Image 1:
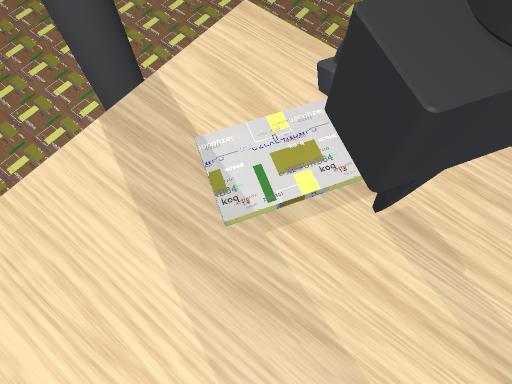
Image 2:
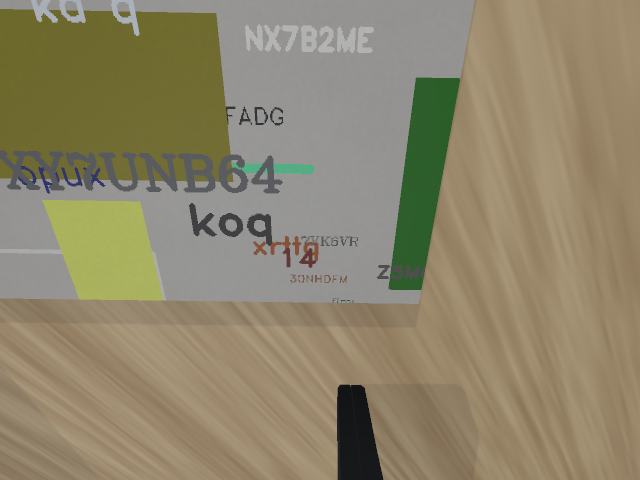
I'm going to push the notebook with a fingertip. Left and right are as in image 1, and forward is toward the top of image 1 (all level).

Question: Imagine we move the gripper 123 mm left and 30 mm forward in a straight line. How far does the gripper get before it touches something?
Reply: About 51 mm
